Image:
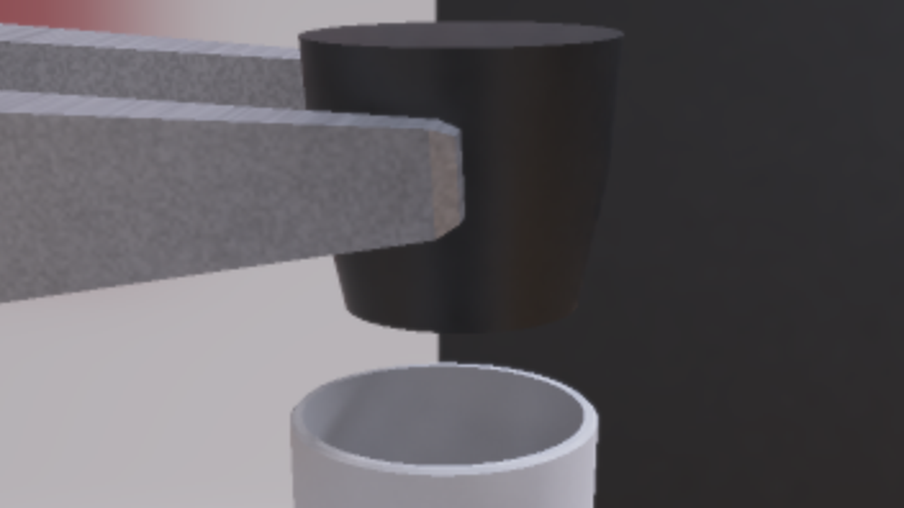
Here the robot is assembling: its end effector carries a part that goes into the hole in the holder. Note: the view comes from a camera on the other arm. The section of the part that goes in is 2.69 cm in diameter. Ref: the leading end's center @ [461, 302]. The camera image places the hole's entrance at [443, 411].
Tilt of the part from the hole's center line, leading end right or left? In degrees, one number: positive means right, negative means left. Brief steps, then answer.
Leading end at [461, 302]
20 mm back along its center line: [460, 81]
If it were straight, that would be at [462, 82]
The difference has a component of 1.4 px left
At about 11.26 px/mm, that's 1.4 / 11.26 = 0.1 mm
Its rear end leans asin(0.1 / 20) = 0° that way
Final answer: 0

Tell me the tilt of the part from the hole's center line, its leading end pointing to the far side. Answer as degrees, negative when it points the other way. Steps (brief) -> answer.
If it were straight, the part would be seen about 74° from end-on
It's seen about 76° from end-on
Its rear end leans 76 - 74 = 2° to the far side, so its leading end points to the near side
Final answer: -2

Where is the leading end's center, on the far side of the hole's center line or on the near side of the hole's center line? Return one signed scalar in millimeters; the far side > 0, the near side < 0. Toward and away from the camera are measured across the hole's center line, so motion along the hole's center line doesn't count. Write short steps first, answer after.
Leading end at [461, 302], hole at [443, 411]
Gap along the axis ≈ 10.4 mm
Pushed straight in, it lands at [460, 406]
Its miss has a component of 5.0 px to the far side
Scale that way ≈ 3.61 px/mm
Offset = 5.0 / 3.61 = 1.4 mm
Final answer: 1.4
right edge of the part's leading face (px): [576, 302]
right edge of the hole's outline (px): [584, 411]
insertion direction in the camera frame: [0.00, 0.89, 0.45]
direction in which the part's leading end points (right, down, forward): [0.01, 0.91, 0.41]
